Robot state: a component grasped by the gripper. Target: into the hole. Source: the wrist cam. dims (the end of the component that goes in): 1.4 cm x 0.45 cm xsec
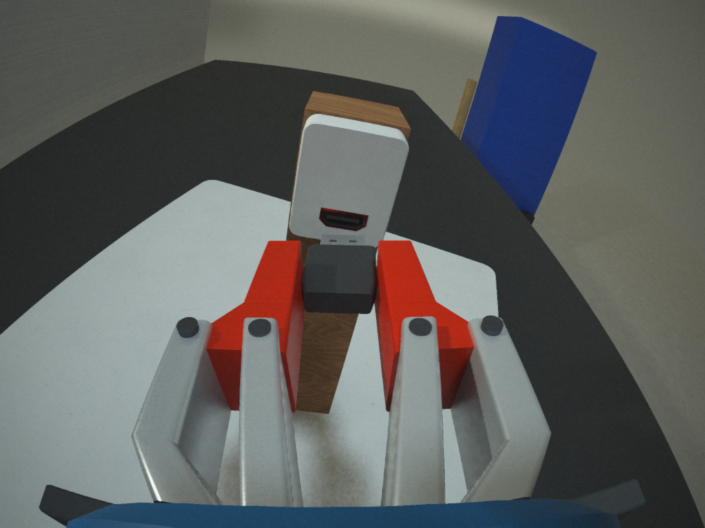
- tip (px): (343, 240)
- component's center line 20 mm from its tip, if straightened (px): (343, 278)
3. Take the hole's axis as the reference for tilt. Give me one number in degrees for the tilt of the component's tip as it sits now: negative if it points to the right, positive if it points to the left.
-2°
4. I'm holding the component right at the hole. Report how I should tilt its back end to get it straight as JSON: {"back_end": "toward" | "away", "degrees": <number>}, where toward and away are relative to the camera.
{"back_end": "away", "degrees": 3}
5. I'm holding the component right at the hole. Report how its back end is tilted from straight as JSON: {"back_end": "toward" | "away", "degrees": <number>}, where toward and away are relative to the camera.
{"back_end": "toward", "degrees": 3}
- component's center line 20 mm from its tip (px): (340, 275)
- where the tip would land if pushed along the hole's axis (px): (343, 227)
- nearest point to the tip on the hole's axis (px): (342, 232)
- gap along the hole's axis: 8.5 mm
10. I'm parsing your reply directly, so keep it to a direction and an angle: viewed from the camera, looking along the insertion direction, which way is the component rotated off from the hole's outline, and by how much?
counterclockwise 11°
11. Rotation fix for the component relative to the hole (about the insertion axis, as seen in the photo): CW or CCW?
CW
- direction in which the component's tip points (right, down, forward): [0.03, -0.54, 0.84]
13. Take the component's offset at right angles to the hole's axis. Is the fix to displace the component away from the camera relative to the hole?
No
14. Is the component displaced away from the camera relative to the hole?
Yes
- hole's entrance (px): (343, 220)
